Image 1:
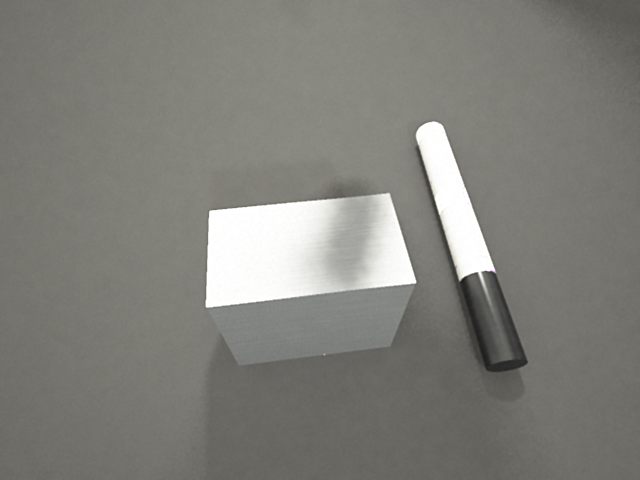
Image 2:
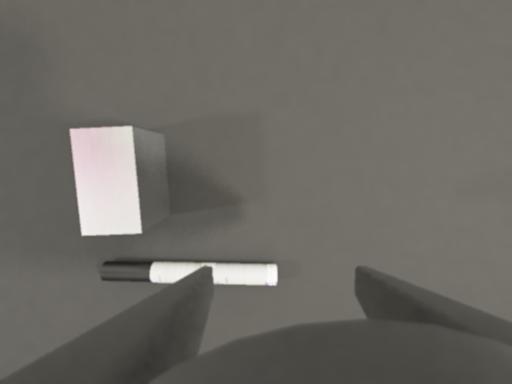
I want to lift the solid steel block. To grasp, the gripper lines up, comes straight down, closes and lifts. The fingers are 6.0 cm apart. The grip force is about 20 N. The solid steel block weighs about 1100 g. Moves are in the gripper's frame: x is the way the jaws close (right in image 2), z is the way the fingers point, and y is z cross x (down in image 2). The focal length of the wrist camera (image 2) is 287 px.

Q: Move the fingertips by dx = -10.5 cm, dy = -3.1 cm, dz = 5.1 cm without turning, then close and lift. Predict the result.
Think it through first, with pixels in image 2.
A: Open fingertips: (51, 193) and (150, 193)
Their height above the table: 6.4 cm
Way in: clear.
Between the pads: nothing. They close 0.6 cm short of it.
Answer: The fingers miss it, and close on air.

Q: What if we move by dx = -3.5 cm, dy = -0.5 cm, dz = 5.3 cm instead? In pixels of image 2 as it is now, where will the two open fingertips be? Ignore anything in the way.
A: (170, 235) and (268, 235)

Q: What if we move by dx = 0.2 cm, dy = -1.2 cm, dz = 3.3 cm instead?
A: (226, 233) and (339, 233)

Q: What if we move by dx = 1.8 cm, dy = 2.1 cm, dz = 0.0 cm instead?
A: (256, 325) and (395, 326)
